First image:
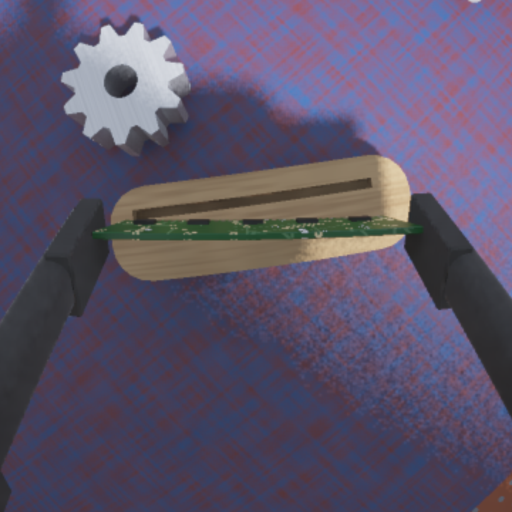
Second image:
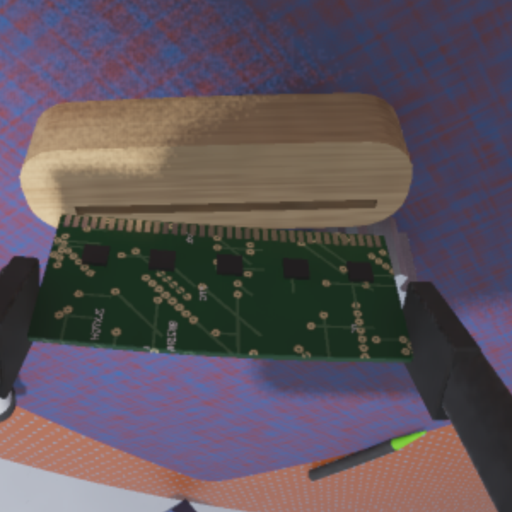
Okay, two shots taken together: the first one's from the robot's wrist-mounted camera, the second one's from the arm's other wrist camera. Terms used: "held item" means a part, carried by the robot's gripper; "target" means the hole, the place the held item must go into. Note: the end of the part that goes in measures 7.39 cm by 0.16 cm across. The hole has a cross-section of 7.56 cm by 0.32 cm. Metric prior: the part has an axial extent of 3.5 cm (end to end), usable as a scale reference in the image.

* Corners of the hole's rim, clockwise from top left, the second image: (74, 206), (377, 199), (375, 207), (76, 214)
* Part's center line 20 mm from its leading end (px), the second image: (224, 296)
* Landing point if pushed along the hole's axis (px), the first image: (255, 223)
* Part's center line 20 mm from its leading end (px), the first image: (257, 229)
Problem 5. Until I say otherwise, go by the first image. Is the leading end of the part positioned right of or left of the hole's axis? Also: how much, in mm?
0.9 mm right
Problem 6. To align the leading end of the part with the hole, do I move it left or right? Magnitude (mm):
0.9 mm left
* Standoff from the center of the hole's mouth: 12.4 mm
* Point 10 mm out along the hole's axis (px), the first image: (252, 197)
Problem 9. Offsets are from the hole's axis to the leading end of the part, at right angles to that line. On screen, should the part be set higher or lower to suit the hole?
higher
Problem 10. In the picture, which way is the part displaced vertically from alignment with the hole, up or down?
Down
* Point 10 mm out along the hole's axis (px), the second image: (225, 239)
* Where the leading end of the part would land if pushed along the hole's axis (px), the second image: (224, 187)
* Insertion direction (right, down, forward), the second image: [0.02, -0.73, 0.68]
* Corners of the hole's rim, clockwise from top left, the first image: (132, 210), (370, 177), (372, 187), (133, 220)
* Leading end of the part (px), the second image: (224, 227)
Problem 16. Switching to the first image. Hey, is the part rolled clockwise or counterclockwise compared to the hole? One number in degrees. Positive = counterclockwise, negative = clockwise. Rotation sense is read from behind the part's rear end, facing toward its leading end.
-7
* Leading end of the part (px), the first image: (255, 222)
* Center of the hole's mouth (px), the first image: (252, 200)
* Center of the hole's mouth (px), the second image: (225, 207)
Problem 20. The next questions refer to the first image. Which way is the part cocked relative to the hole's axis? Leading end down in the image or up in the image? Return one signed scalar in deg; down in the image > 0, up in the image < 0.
-7
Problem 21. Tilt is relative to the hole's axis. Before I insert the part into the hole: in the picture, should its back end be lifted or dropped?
Lifted
